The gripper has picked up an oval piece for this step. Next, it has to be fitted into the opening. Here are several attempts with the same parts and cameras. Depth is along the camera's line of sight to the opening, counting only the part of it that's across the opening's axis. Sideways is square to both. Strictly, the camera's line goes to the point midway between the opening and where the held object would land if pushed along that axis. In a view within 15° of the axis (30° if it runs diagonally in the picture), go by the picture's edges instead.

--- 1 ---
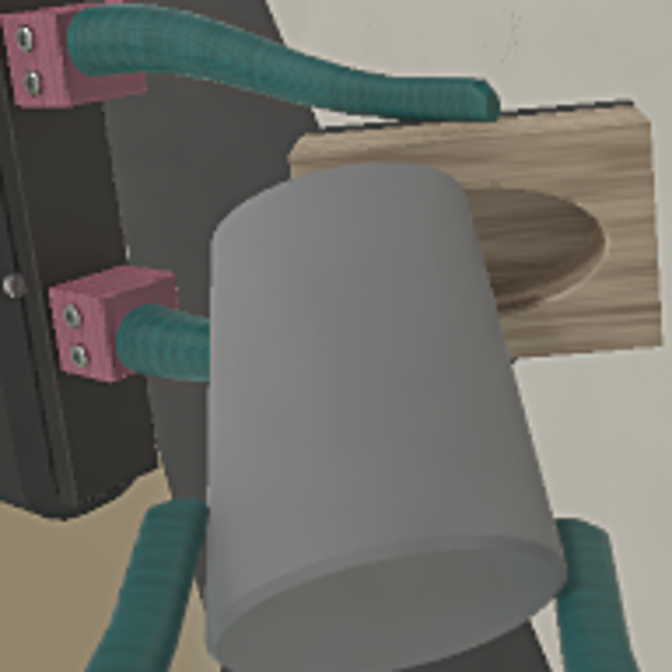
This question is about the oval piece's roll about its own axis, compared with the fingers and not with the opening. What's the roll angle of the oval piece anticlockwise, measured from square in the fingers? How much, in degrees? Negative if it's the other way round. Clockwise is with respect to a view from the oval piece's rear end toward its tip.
15
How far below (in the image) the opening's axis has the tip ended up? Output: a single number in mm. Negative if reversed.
-5.5
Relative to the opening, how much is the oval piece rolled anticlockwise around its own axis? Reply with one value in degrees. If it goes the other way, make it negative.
7
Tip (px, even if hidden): (338, 220)
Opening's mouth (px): (478, 252)

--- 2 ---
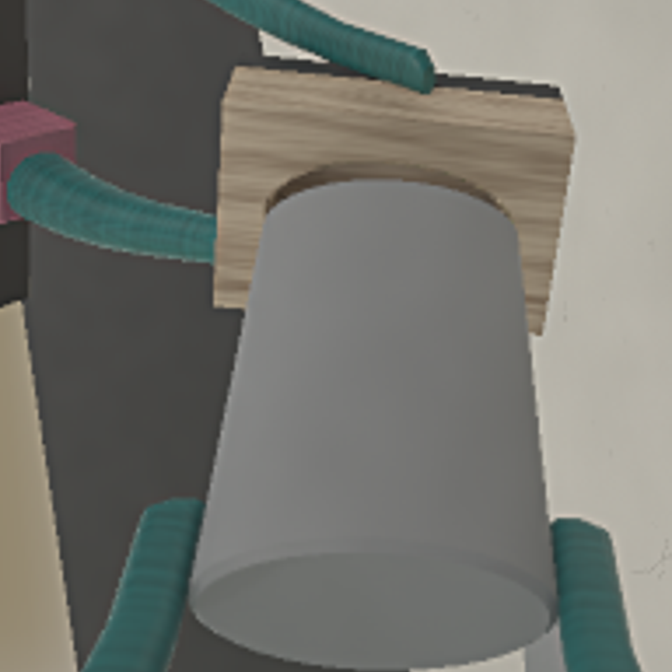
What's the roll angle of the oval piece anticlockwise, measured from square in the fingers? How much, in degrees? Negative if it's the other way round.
0
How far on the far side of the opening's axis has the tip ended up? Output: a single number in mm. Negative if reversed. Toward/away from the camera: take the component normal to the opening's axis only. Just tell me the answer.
-3.2
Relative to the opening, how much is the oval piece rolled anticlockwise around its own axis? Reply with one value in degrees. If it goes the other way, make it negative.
3
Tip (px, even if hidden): (391, 233)
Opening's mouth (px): (389, 223)

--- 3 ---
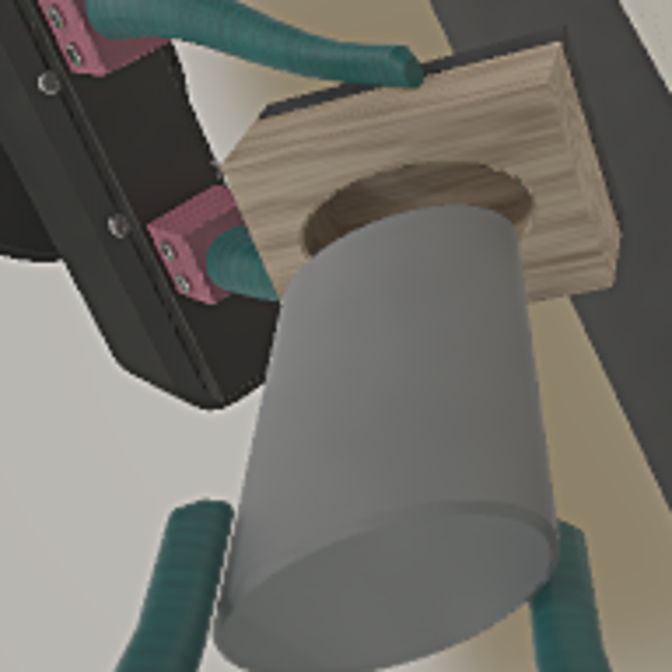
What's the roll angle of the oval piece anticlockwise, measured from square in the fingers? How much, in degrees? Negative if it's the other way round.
27
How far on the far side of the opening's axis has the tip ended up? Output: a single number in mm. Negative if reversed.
2.7
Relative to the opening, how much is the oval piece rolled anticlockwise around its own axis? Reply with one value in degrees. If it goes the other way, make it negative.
4
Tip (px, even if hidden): (399, 272)
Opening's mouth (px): (414, 225)
